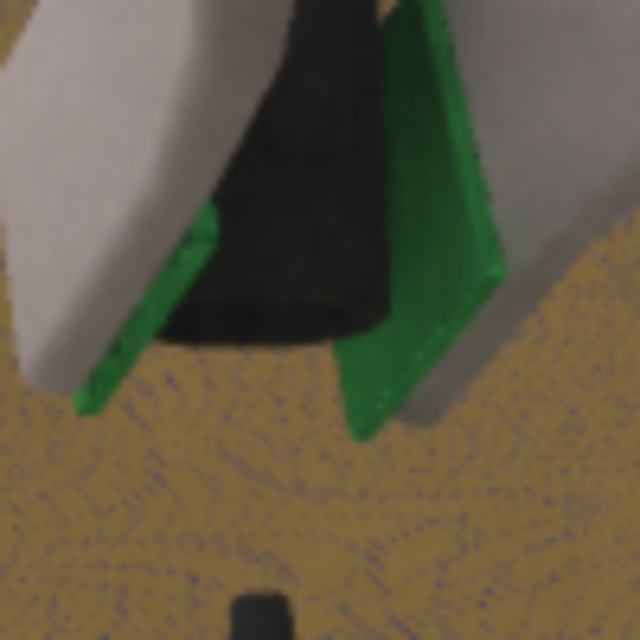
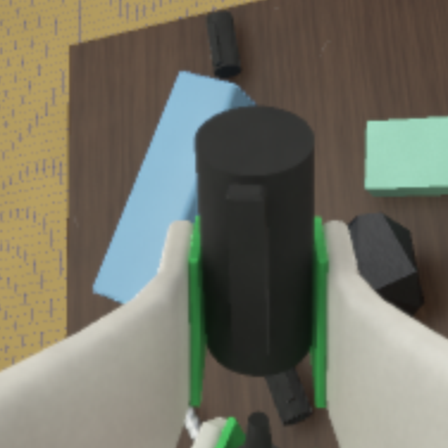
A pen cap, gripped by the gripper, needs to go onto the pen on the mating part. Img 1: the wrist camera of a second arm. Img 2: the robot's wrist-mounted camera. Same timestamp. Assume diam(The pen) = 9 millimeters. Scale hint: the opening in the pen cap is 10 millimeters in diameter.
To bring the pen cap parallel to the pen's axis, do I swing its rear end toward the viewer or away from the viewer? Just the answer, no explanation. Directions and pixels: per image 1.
away

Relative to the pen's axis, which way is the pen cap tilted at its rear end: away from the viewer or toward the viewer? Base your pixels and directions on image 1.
toward

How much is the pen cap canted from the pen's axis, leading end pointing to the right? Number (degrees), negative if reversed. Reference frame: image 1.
-1.0

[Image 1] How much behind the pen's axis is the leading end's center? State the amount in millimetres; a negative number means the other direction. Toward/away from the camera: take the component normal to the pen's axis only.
0.0

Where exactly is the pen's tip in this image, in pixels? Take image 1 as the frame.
x=260, y=599

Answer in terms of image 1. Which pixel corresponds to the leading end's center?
x=252, y=321

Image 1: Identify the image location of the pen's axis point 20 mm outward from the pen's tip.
x=245, y=193

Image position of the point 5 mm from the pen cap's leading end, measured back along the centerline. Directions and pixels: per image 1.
x=250, y=220

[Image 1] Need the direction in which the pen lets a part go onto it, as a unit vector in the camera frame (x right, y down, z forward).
[0.04, 0.94, -0.35]

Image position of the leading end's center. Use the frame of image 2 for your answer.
x=259, y=337

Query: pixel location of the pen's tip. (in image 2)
x=258, y=419

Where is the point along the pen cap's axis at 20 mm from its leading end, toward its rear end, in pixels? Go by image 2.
x=256, y=210

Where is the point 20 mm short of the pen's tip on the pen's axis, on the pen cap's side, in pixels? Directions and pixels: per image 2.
x=258, y=294

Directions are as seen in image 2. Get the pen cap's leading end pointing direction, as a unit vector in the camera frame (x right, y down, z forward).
[0.03, 0.87, 0.49]

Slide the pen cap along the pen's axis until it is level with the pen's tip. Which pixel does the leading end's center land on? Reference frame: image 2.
x=259, y=419

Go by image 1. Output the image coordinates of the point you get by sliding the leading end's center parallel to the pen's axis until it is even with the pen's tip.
x=262, y=599
